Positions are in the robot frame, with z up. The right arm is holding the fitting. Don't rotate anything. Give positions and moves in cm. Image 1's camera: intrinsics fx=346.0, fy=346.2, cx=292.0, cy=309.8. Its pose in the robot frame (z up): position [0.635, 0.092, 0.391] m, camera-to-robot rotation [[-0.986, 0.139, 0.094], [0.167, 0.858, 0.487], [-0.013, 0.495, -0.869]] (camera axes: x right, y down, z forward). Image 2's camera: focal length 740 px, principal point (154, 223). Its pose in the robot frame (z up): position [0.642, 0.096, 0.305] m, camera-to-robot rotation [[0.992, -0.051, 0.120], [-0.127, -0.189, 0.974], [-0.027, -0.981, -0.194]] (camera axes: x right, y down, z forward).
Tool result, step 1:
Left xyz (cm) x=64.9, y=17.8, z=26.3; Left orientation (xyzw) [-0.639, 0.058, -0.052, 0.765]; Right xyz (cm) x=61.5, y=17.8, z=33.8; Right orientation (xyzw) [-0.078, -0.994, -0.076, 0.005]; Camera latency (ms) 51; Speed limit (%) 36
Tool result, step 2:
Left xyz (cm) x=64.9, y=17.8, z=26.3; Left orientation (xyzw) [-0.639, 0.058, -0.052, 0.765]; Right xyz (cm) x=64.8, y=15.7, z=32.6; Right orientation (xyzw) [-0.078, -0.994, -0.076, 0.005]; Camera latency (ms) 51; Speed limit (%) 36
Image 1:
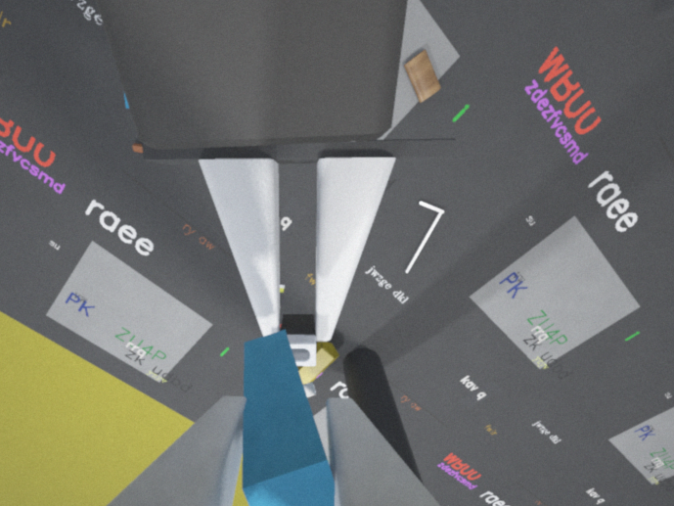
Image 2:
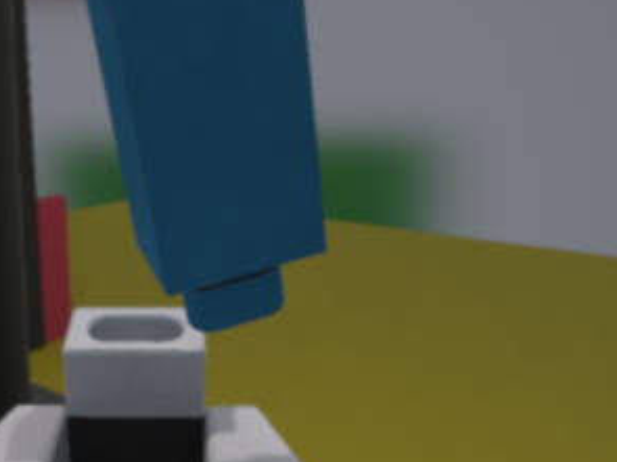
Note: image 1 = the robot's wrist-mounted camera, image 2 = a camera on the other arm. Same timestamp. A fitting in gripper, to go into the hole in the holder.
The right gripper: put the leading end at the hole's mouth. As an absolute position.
x=63.9, y=16.8, z=32.1
